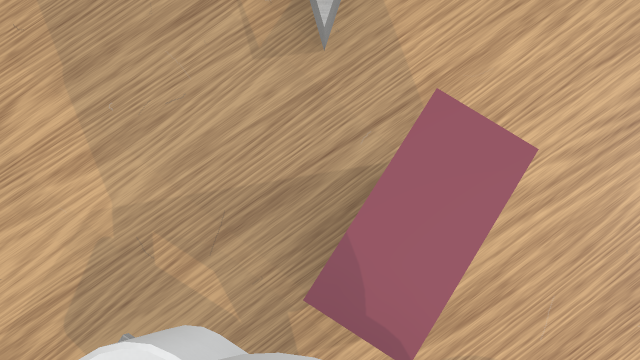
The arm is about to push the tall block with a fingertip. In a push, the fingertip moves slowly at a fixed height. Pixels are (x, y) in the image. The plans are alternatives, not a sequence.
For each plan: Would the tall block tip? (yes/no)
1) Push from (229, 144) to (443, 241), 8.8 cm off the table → yes
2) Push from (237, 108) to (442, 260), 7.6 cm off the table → yes
